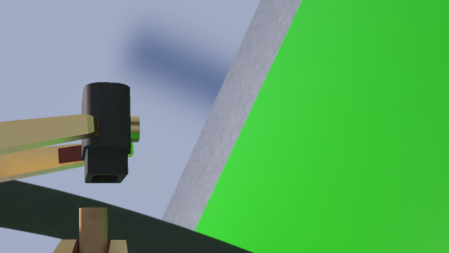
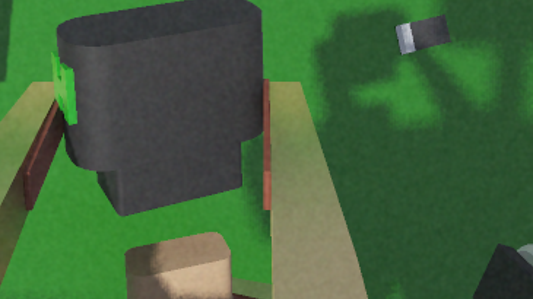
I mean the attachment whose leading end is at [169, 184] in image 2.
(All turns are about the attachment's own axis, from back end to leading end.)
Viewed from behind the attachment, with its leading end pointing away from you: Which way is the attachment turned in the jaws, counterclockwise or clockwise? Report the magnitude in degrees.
25° counterclockwise
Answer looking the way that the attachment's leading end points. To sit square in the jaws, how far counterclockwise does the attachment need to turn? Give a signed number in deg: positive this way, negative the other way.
-25
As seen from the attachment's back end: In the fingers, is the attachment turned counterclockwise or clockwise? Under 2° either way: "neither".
counterclockwise
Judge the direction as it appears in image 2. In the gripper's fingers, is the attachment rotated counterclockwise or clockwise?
counterclockwise
